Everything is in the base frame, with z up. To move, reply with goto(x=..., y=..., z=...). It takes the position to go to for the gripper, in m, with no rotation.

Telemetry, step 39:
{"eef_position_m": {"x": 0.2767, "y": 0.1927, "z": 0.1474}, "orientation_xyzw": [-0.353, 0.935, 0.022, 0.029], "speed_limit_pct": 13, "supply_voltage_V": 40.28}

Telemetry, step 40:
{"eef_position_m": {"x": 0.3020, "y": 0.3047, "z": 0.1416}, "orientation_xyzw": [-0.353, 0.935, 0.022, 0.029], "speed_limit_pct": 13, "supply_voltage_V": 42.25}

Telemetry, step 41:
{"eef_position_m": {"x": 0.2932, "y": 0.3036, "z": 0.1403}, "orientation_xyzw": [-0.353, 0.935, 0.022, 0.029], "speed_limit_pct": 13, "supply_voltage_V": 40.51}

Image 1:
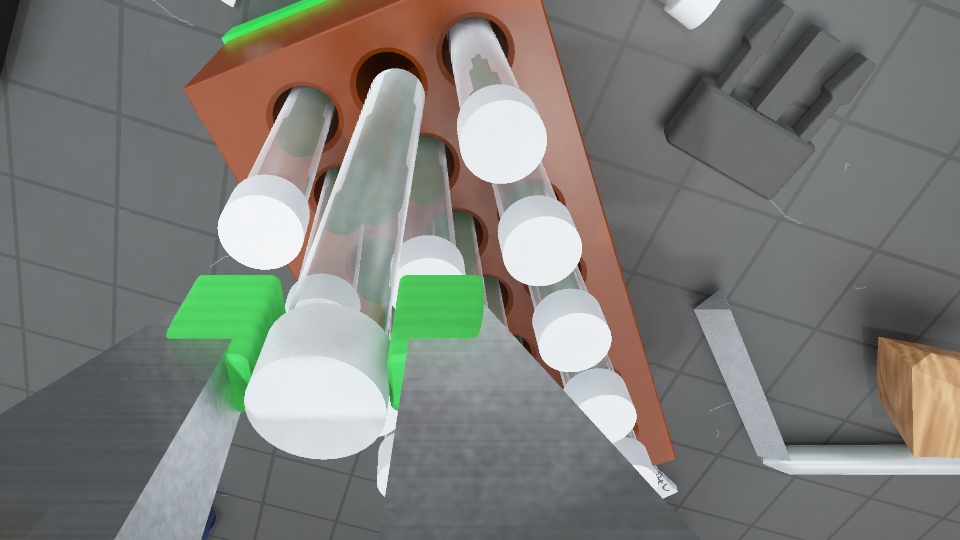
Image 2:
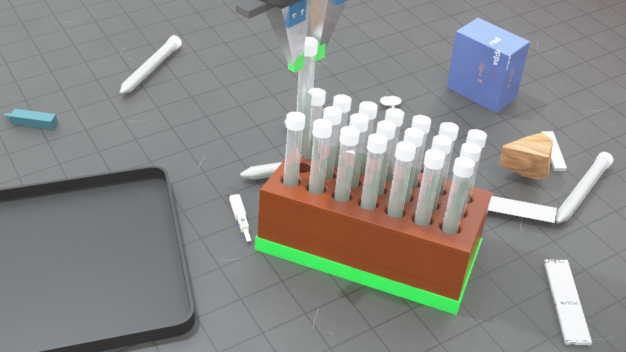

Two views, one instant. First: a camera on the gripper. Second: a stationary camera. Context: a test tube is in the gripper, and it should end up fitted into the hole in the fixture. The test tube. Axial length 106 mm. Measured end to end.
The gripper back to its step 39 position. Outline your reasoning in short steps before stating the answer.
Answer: Now at {"x": 0.2932, "y": 0.3036, "z": 0.1403}
Move by {"x": -0.0165, "y": -0.1109, "z": 0.0071}
x: 0.2932 - 0.0165 = 0.2767
y: 0.3036 - 0.1109 = 0.1927
z: 0.1403 + 0.0071 = 0.1474
Answer: goto(x=0.2767, y=0.1927, z=0.1474)

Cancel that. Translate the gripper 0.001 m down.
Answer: goto(x=0.2932, y=0.3036, z=0.1393)

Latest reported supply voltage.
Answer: 40.51 V
